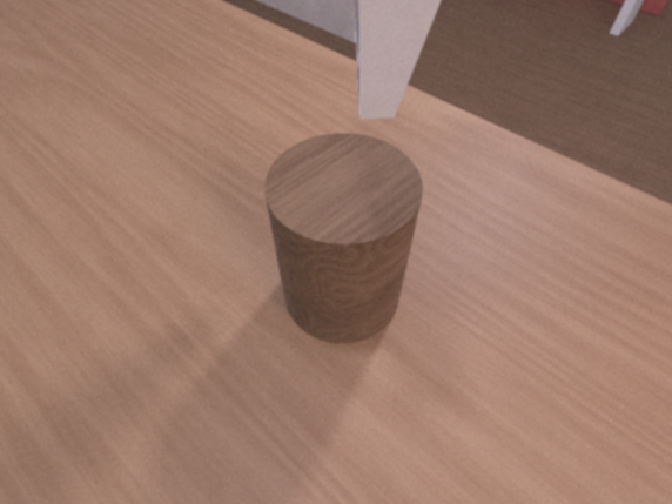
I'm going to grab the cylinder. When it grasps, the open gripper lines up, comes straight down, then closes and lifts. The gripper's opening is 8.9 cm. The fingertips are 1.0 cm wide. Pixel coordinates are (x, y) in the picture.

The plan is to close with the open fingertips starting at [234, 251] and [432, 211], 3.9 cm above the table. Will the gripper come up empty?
No
